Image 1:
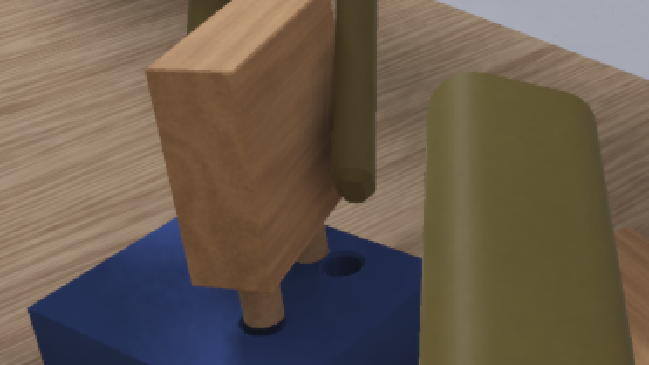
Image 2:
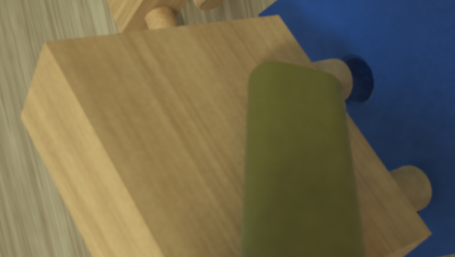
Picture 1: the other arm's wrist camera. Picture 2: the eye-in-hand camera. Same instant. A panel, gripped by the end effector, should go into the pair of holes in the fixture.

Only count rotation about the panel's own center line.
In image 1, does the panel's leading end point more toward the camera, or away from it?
Away
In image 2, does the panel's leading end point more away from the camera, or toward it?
Away
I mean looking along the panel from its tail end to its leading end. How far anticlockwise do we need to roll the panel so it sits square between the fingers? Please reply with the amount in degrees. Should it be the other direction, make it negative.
15
